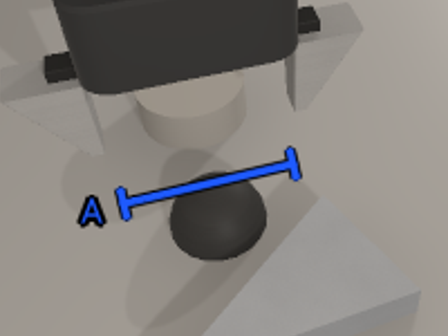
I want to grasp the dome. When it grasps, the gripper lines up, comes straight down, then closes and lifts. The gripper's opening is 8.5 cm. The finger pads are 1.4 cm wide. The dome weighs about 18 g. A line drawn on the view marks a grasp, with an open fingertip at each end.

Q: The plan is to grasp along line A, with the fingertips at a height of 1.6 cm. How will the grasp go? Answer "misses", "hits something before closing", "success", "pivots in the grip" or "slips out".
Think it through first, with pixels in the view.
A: Open fingertips: [123, 203] and [293, 163]
Way in: clear.
The fingers overlap it by 0.8 cm from their tips.
They meet a corner or a slope.
That's too steep for friction to hold.
Answer: slips out
